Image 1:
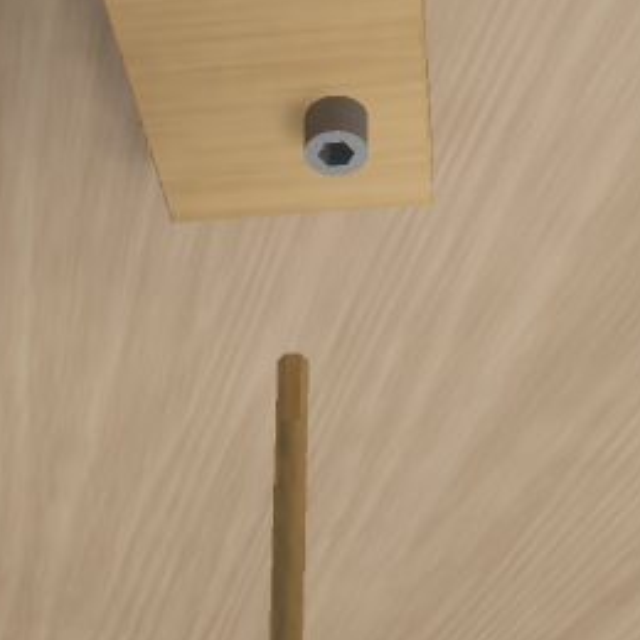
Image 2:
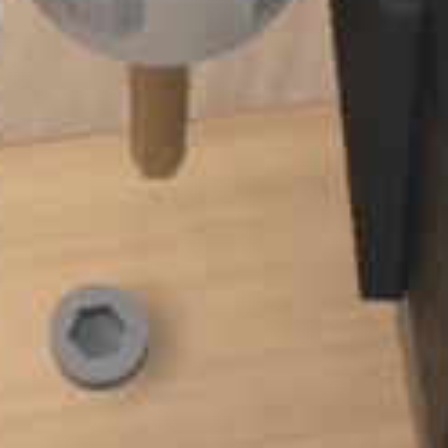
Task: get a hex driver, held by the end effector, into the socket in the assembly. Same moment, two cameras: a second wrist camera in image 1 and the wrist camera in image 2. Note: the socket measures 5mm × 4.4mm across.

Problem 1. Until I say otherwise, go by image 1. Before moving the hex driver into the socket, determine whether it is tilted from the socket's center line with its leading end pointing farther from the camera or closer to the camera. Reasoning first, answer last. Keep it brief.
Leading end at (293, 359)
30 mm back along its center line: (288, 569)
If it were straight, that would be at (289, 564)
The difference has a component of 4.9 px farther from the camera
At about 3.55 px/mm, that's 4.9 / 3.55 = 1.4 mm
Its tail end leans asin(1.4 / 30) = 3° that way, so its leading end points closer to the camera
So: Closer

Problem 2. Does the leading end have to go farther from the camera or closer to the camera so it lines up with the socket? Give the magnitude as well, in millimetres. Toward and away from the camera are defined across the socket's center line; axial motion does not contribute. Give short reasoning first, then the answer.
Leading end at (293, 359), socket at (336, 154)
Gap along the axis ≈ 25.9 mm
Pushed straight in, it lands at (296, 200)
Its miss has a component of 47.2 px farther from the camera
Scale that way ≈ 5.07 px/mm
Offset = 47.2 / 5.07 = 9.3 mm
So: Closer, 9.3 mm

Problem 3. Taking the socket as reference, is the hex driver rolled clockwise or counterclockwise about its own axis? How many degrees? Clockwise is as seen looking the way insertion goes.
Clockwise, 8°

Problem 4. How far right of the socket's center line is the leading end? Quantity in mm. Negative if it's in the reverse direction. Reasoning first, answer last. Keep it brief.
Leading end at (293, 359), socket at (336, 154)
Gap along the axis ≈ 25.9 mm
Pushed straight in, it lands at (296, 200)
Its miss has a component of 39.6 px left
Scale that way ≈ 7.39 px/mm
Offset = 39.6 / 7.39 = 5.4 mm
So: -5.4
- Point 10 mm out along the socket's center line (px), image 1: (336, 215)
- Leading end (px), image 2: (158, 157)
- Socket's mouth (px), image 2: (97, 331)
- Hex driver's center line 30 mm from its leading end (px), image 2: (159, 35)
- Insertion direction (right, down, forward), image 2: [0.00, 0.33, 0.94]
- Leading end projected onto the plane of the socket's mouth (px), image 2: (158, 223)

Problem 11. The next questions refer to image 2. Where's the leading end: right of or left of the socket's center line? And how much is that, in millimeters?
Right, 5.2 mm

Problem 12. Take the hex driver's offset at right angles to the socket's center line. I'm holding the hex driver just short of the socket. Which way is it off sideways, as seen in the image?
Right.
